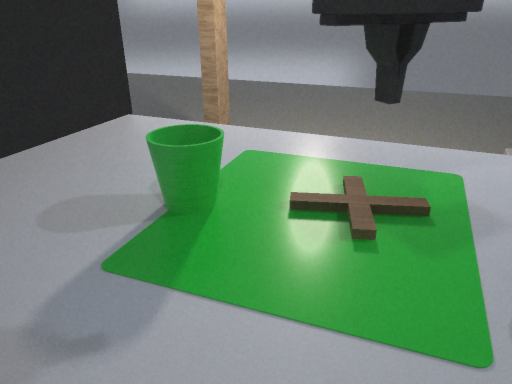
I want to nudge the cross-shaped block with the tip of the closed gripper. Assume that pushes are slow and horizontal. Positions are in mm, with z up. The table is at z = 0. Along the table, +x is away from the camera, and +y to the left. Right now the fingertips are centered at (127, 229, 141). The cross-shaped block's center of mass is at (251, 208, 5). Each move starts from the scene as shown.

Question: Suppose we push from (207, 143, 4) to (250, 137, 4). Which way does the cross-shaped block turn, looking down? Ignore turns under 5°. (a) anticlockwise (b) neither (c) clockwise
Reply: a

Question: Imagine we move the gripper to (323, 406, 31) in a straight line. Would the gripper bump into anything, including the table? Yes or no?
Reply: Yes

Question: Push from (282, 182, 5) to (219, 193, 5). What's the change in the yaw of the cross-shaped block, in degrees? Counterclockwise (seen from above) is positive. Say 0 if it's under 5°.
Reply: -33

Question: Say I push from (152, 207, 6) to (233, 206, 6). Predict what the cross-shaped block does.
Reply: It slides along with almost no turn.

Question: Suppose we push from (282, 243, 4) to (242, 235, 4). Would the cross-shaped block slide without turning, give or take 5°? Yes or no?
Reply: No
